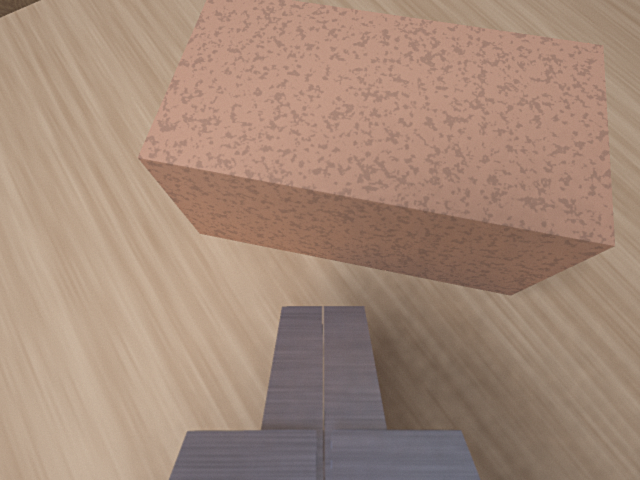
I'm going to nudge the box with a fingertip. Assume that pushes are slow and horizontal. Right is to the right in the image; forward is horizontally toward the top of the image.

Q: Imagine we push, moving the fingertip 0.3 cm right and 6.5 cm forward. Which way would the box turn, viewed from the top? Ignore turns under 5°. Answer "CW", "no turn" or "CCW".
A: CW

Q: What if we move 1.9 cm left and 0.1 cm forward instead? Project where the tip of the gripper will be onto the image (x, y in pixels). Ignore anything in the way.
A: [246, 321]

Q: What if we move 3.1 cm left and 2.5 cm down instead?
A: [224, 337]

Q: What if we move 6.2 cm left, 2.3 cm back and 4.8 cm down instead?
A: [142, 411]

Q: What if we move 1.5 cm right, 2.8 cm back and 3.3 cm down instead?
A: [372, 433]

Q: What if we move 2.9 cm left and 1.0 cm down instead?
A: [216, 331]
